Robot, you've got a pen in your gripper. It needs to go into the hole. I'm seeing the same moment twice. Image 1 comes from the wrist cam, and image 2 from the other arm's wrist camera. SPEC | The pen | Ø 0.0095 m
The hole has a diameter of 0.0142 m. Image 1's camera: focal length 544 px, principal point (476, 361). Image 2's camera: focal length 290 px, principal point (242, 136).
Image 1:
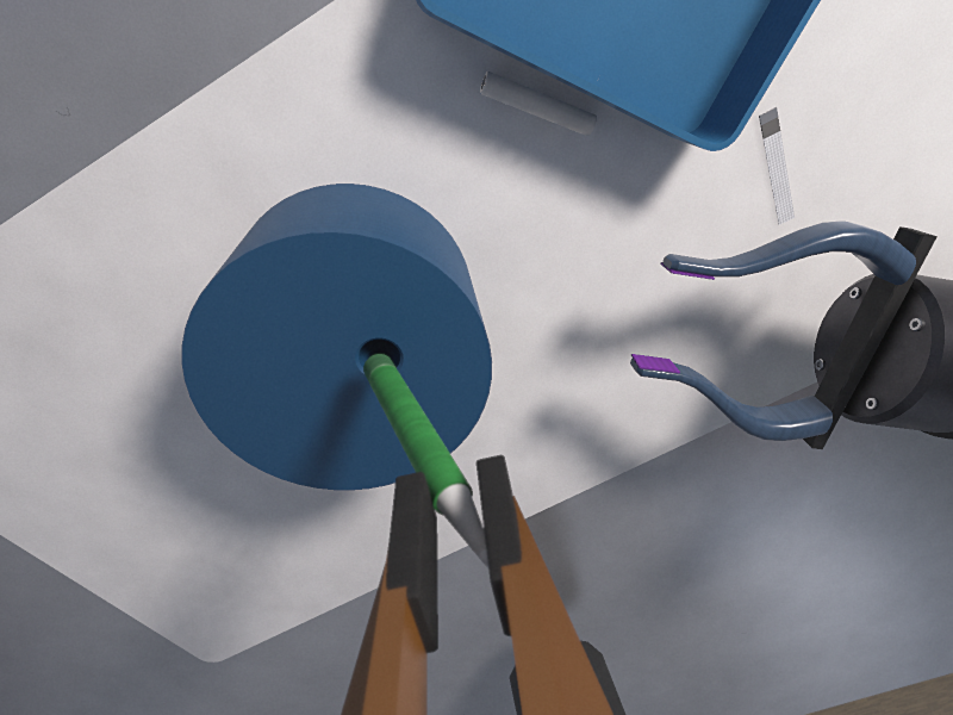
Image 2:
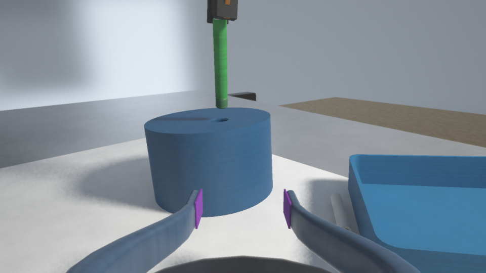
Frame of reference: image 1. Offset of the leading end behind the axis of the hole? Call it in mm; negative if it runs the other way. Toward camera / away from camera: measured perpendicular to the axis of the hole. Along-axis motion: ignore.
-3.4
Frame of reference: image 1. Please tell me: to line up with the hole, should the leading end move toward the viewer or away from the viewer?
Away
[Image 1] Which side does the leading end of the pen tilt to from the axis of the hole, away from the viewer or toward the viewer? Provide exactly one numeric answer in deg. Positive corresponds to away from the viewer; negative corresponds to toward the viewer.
4
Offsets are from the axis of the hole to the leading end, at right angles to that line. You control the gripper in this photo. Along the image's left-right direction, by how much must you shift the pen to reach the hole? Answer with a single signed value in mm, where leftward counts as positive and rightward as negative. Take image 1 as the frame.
-0.6 mm
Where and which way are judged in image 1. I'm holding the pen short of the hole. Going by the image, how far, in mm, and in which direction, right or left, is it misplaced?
0.6 mm, left
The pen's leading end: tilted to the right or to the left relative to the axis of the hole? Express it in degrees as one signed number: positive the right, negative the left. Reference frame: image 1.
-17
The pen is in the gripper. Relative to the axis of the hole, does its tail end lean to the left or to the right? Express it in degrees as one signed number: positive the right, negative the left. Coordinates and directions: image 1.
17
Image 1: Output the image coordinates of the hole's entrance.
(379, 358)
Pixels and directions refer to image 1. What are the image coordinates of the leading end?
(377, 365)
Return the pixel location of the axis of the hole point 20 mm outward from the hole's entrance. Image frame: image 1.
(377, 391)
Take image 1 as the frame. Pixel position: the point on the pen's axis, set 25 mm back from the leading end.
(400, 405)
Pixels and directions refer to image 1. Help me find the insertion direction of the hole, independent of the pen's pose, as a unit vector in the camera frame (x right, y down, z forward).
[-0.12, -0.51, 0.85]
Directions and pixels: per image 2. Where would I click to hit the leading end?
(221, 106)
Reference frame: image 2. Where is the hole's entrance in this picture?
(218, 120)
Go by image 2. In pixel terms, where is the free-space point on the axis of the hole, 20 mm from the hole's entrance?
(216, 95)
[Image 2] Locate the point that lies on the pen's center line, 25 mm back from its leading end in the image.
(221, 76)
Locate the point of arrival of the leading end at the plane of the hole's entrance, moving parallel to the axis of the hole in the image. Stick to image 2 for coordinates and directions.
(222, 119)
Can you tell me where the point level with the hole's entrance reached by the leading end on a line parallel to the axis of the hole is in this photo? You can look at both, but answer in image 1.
(378, 350)
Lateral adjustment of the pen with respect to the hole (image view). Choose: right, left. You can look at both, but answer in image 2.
Left
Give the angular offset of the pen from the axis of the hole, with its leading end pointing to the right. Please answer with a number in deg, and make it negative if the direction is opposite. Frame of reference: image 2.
-3
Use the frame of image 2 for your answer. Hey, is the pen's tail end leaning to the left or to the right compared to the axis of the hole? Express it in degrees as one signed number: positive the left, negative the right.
-3
